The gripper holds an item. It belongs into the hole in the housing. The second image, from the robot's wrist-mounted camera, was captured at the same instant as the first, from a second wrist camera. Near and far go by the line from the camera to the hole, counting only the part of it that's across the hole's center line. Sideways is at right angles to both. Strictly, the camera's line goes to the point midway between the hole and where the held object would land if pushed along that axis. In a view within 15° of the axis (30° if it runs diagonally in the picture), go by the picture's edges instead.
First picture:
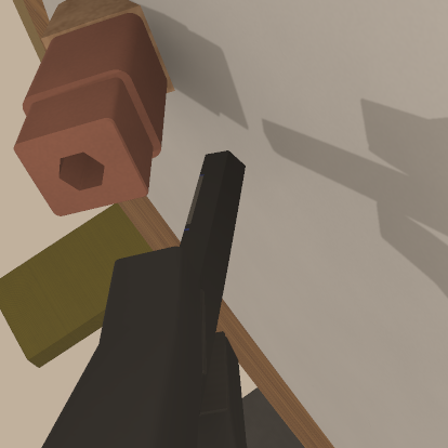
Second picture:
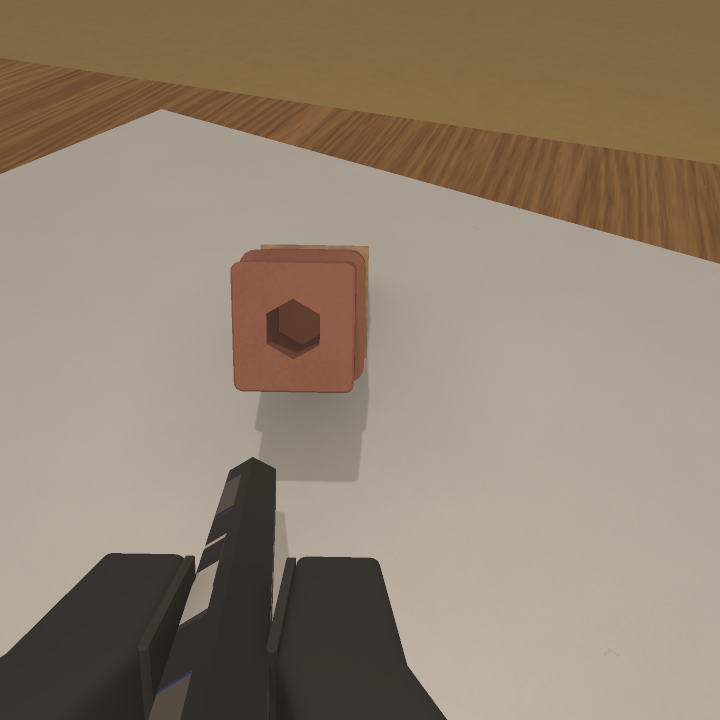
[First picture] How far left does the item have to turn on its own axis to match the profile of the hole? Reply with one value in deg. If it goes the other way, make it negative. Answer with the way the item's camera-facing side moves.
0
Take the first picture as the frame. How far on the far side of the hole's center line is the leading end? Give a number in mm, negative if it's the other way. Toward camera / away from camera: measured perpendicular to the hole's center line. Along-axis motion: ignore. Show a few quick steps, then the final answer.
Leading end at (222,169), hole at (81,171)
Gap along the axis ≈ 1.1 mm
Pushed straight in, it lands at (222,166)
Its miss has a component of 20.3 px toward the camera
Scale that way ≈ 3.56 px/mm
Offset = 20.3 / 3.56 = 5.7 mm
Answer: -5.7
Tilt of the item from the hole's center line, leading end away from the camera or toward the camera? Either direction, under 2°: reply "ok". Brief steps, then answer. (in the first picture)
If it were straight, the item would be seen about 39° from end-on
It's seen about 34° from end-on
Its back end leans 39 - 34 = 5° toward the camera, so its leading end points away from the camera
Answer: Away
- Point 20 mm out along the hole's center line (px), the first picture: (65,237)
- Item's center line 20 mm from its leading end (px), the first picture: (209,228)
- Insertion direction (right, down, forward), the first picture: [0.03, -0.66, 0.75]
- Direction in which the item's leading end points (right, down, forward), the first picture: [0.18, -0.58, 0.80]
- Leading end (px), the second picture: (253,482)
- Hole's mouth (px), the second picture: (293,329)
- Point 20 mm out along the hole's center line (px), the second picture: (276,349)
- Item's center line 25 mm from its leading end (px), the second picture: (244,534)
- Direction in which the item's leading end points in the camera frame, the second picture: [-0.14, -0.09, 0.99]
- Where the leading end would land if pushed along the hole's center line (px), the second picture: (254,480)
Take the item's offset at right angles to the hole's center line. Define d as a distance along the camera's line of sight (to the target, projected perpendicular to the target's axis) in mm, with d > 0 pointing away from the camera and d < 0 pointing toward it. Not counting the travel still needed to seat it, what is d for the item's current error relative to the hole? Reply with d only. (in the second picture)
30.1
